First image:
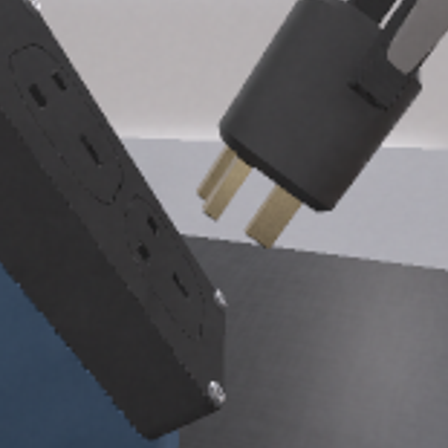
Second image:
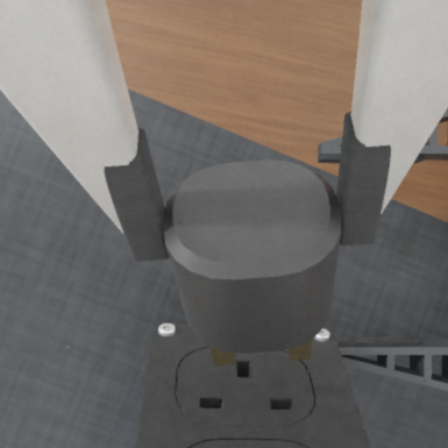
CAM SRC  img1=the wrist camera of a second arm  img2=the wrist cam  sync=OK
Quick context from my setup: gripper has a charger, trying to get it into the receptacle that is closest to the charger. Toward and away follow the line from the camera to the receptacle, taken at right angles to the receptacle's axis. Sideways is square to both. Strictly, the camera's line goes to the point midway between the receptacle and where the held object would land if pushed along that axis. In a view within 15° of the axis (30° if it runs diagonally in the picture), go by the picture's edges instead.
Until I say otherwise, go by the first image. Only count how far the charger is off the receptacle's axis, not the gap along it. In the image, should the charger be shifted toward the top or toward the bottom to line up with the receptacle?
Toward the bottom
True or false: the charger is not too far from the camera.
True
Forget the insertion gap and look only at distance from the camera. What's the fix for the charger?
Move it away from the camera.
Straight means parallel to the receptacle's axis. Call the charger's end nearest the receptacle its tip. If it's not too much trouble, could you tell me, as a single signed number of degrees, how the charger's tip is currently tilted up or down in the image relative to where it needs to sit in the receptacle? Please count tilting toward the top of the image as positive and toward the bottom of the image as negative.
-26°
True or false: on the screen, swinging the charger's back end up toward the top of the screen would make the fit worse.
True
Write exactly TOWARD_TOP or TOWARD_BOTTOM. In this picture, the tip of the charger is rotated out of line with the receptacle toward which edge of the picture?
TOWARD_BOTTOM
